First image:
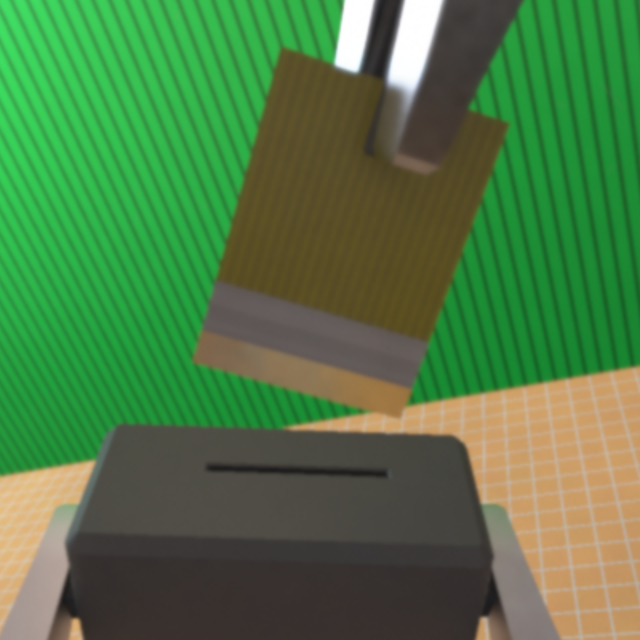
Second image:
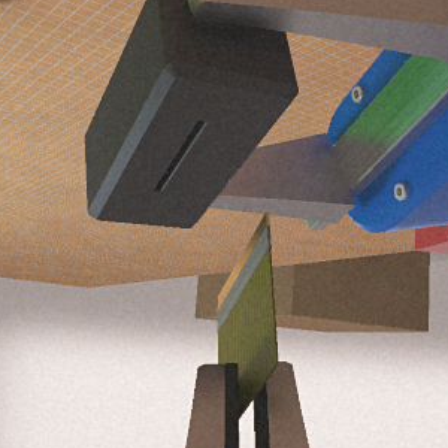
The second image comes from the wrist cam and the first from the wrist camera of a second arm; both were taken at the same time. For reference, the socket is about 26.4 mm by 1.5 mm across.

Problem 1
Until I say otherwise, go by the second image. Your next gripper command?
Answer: Swing the held ribbon cable's rear end 6° right and 20° to the far side, pivoting on its leading end. Move the held ribbon cable 10 mm left and 5 mm to the near side. Then guide it straight in.
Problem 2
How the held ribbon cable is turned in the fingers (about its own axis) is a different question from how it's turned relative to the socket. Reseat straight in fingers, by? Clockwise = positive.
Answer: -23°
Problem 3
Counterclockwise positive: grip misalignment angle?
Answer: -23°
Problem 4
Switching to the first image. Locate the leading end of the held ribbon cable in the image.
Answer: (298, 390)
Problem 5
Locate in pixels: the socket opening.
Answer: (297, 469)
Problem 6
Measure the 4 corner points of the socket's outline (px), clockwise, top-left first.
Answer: (207, 463), (388, 469), (388, 476), (206, 470)
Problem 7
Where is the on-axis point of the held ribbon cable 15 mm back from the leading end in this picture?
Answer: (337, 270)
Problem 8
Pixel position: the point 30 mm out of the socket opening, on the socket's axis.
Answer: (303, 284)
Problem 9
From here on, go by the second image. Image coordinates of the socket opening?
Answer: (178, 159)
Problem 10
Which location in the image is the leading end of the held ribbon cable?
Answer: (242, 257)
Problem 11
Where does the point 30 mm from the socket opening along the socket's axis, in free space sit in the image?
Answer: (193, 291)
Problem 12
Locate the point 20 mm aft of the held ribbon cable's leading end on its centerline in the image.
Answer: (244, 334)
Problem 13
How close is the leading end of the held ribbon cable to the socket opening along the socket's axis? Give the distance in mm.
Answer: 22 mm
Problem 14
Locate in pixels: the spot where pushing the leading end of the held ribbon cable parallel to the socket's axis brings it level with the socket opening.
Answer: (228, 166)
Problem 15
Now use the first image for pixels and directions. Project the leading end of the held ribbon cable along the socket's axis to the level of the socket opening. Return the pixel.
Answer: (294, 526)
